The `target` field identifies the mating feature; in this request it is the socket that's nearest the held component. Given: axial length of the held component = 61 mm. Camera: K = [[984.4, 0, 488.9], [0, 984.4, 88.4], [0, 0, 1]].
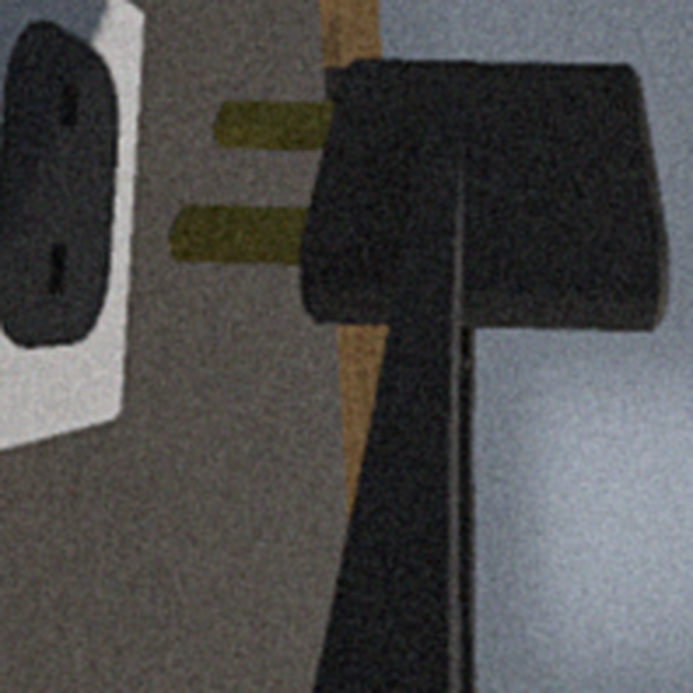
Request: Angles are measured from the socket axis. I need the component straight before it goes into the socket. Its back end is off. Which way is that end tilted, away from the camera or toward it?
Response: Away from the camera.

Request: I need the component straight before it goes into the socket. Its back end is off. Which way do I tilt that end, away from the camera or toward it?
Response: Toward the camera.

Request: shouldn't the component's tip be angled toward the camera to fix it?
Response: no

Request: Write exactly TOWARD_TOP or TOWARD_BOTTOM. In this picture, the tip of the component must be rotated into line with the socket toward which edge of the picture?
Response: TOWARD_BOTTOM

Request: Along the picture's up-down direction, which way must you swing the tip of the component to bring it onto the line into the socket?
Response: Downward

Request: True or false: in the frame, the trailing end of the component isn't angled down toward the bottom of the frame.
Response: False

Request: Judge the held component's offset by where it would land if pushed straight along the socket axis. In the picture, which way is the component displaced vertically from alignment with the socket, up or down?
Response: Up

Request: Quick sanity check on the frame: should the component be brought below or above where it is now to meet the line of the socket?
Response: Below

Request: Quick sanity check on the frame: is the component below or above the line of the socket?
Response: Above
